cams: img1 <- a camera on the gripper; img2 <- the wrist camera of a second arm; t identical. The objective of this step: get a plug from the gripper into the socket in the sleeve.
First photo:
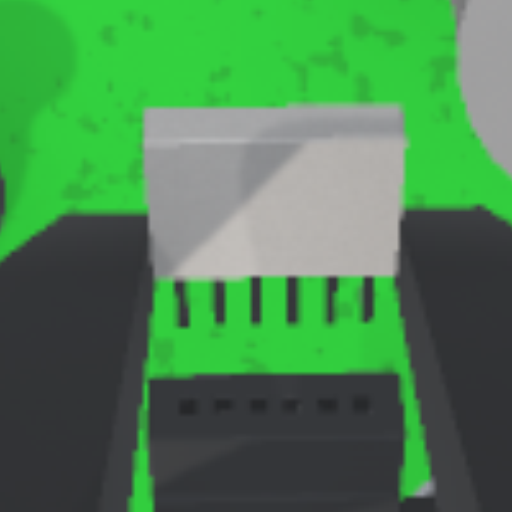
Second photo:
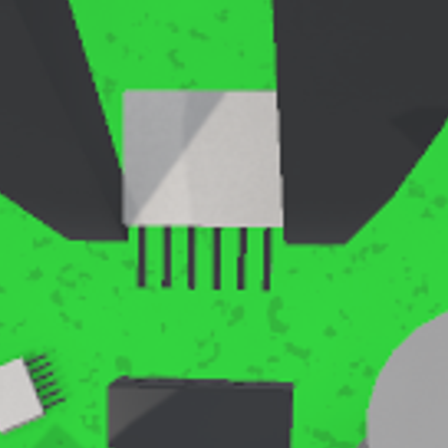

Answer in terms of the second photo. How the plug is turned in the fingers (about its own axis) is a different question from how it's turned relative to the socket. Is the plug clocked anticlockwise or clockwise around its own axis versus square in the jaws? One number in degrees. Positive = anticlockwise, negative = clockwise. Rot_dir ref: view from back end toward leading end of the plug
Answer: 0

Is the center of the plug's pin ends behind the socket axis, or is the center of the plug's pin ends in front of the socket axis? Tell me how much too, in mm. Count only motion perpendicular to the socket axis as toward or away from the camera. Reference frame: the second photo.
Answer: 0 mm
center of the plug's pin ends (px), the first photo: [274, 320]
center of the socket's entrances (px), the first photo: [275, 404]
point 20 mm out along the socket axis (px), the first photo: [274, 272]
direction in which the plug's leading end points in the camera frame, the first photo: [0.01, 0.70, 0.71]
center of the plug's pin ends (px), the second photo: [203, 289]
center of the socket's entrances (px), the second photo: [201, 382]
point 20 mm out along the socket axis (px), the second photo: [204, 238]
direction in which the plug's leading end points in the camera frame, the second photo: [-0.02, 0.97, 0.25]
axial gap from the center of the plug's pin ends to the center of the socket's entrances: 13 mm
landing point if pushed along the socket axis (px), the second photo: [201, 382]
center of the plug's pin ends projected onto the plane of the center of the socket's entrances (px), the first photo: [275, 404]
